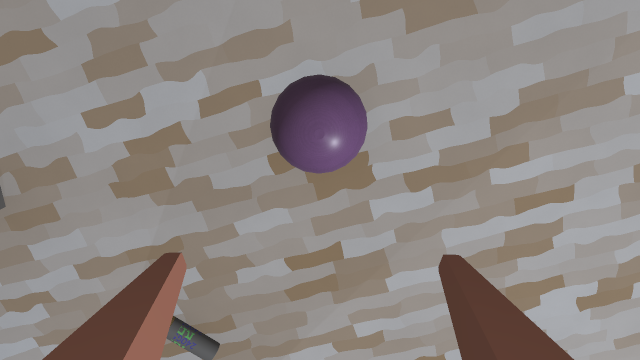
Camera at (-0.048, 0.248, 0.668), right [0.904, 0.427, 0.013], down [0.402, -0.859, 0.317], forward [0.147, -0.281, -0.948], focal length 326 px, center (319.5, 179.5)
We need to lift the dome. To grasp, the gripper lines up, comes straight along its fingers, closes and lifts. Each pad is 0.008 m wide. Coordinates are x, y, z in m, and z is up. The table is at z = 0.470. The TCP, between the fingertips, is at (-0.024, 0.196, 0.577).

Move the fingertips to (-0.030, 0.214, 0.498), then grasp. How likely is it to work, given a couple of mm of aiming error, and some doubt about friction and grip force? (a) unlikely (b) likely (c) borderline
a

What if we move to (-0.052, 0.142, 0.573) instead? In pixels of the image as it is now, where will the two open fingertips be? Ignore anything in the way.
(67, 340) and (294, 341)

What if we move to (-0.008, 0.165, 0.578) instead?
(199, 347) and (433, 348)

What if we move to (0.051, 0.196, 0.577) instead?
(389, 337) and (619, 337)
